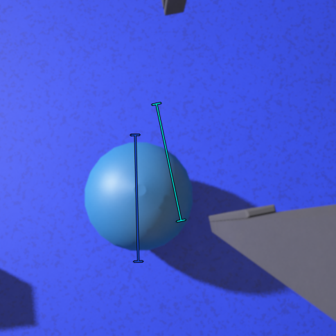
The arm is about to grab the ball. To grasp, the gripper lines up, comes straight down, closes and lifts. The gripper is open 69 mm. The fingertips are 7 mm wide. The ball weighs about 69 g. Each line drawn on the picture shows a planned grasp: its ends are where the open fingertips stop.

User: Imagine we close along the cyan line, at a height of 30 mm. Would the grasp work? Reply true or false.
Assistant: false
